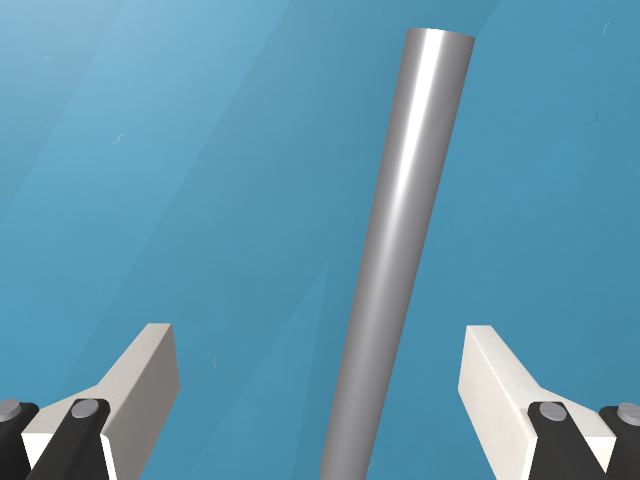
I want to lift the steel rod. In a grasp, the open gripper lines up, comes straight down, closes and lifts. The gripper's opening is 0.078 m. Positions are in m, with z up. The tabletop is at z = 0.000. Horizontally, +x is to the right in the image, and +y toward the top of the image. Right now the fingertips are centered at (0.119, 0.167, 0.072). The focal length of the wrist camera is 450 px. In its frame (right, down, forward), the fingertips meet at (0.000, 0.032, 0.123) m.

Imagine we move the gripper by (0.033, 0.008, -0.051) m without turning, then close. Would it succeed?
No

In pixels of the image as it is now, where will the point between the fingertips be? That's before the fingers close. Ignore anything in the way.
(408, 257)

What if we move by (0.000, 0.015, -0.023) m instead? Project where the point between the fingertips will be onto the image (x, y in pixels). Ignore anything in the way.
(319, 271)

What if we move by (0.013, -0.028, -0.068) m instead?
(348, 318)

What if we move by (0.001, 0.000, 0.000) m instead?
(323, 358)

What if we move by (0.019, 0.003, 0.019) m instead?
(399, 397)
